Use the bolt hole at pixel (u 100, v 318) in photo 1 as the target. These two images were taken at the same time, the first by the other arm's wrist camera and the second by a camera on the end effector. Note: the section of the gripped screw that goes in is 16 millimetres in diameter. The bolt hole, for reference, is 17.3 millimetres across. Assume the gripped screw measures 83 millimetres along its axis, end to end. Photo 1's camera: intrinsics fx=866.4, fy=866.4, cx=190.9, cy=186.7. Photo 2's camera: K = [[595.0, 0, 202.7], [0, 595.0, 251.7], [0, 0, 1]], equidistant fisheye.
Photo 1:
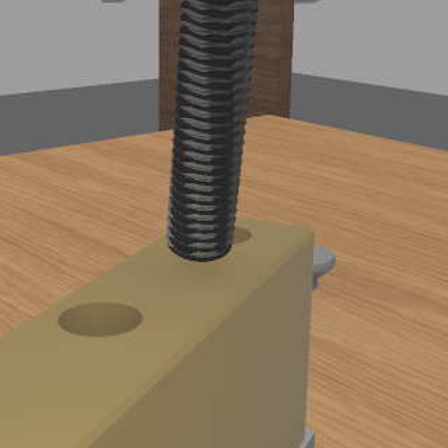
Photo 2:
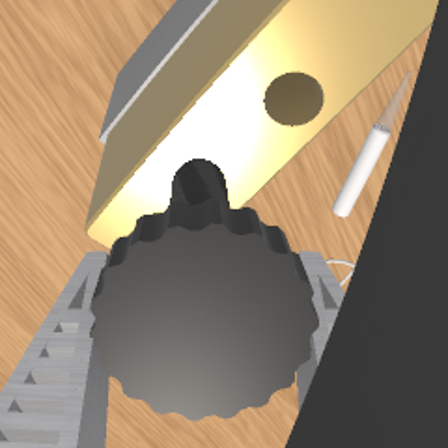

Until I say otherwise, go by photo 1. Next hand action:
Tilt the gripped screw's tail end 2.6° left and 16.5° away from the camera, pivoting on its tip. Move the gripped screw 21.6 mm left and 29.1 mm toward the camera. Then guide it straight in.
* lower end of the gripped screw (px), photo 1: (199, 243)
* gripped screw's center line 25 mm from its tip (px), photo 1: (207, 151)
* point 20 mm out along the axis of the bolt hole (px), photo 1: (98, 225)
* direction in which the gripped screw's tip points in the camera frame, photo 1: [-0.07, 0.85, 0.52]
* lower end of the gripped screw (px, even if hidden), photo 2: (199, 183)
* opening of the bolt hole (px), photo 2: (293, 99)
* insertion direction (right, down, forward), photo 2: [-0.01, -0.65, 0.76]
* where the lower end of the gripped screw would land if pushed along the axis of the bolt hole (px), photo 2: (199, 172)
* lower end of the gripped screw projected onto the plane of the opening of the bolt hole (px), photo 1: (199, 267)
